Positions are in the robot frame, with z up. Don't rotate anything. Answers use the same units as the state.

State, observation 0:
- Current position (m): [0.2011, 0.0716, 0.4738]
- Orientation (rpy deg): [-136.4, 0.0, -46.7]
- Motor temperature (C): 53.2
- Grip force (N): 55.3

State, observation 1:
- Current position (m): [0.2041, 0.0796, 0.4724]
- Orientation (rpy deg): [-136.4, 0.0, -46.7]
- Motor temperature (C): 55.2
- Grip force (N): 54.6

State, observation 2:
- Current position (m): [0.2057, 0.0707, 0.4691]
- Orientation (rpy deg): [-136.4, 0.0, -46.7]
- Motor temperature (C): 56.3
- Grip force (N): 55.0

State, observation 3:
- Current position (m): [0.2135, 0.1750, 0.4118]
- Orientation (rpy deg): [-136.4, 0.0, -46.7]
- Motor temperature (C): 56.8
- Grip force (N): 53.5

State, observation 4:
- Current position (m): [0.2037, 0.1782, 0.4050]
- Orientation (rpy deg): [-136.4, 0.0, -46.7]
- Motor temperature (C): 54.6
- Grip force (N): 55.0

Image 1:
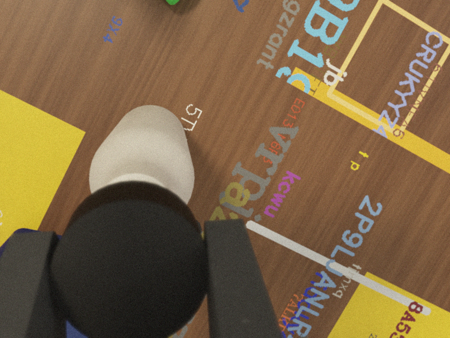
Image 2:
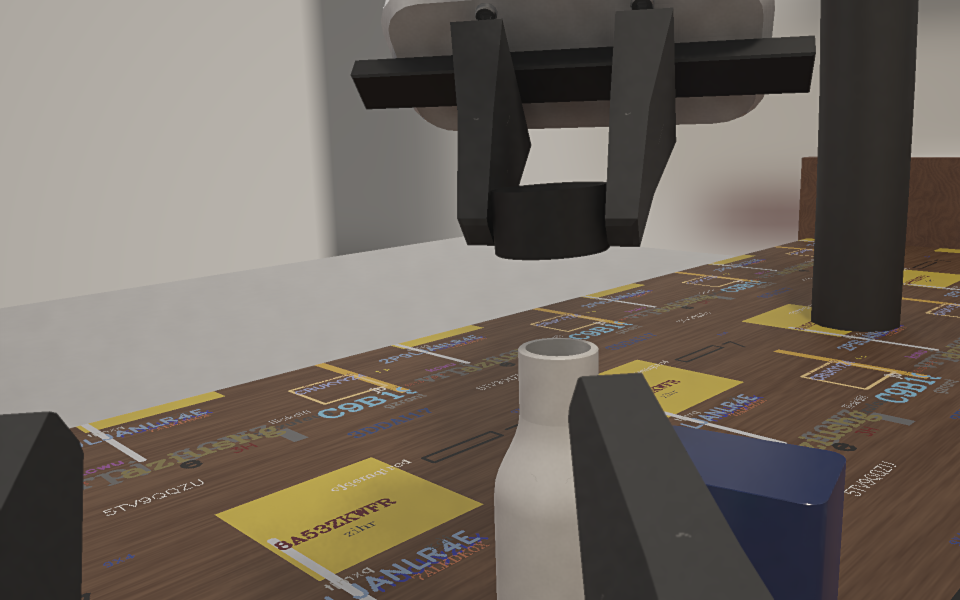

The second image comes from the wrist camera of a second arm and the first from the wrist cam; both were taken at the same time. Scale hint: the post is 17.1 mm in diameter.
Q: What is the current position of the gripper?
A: [0.2037, 0.1782, 0.4050]
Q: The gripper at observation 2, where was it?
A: [0.2057, 0.0707, 0.4691]
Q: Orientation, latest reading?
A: [-136.4, 0.0, -46.7]
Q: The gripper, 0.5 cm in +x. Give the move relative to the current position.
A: [0.0050, 0.0000, 0.0000]
